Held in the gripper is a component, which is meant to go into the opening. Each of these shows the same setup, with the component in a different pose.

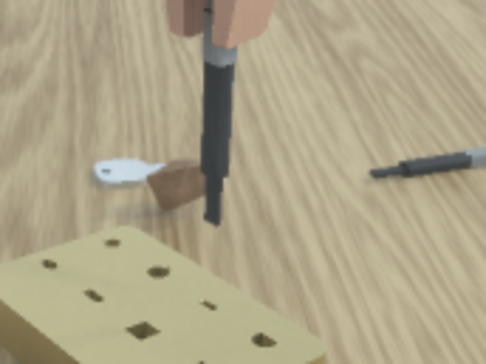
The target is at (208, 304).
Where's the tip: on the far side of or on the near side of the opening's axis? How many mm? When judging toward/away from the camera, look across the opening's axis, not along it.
0 mm

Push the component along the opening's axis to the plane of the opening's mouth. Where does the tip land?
(208, 304)

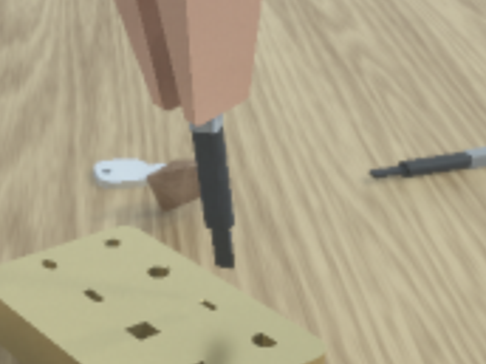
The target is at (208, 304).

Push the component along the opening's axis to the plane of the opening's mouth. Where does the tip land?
(223, 304)

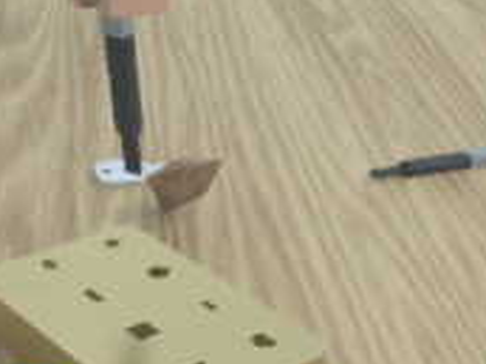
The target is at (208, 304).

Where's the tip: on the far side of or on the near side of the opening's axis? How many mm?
24 mm to the far side

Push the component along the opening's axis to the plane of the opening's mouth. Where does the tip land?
(133, 260)

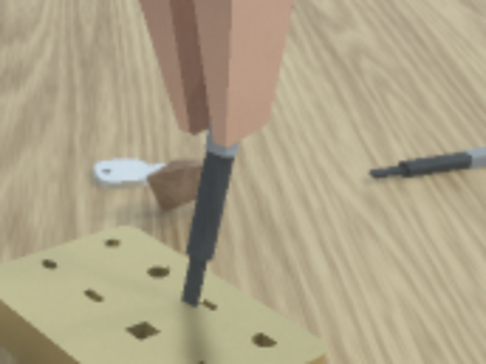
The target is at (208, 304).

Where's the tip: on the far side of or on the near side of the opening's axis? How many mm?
0 mm

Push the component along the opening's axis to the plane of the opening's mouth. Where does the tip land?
(189, 304)

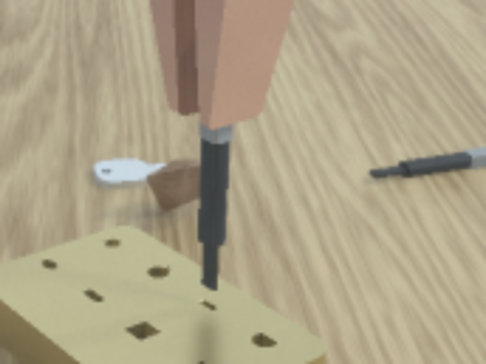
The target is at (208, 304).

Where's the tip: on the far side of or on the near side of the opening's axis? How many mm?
0 mm

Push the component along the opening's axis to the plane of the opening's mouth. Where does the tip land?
(208, 304)

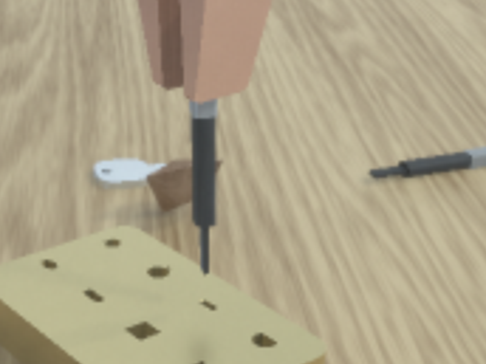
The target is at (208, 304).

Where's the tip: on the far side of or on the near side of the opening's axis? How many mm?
2 mm to the near side

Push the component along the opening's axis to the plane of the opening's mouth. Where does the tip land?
(203, 307)

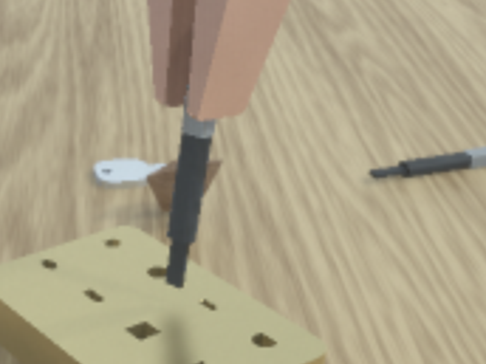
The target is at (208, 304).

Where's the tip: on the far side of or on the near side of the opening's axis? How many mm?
1 mm to the far side

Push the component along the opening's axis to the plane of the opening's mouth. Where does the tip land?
(173, 302)

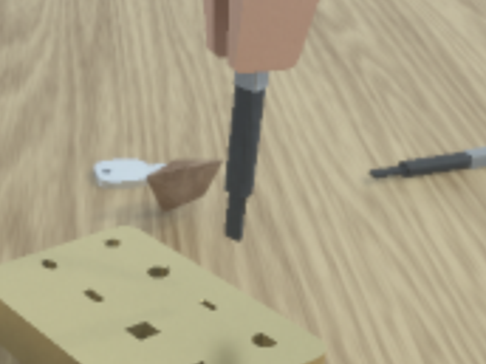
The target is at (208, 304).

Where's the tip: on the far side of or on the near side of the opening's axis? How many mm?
6 mm to the far side

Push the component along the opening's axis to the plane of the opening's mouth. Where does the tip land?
(229, 294)
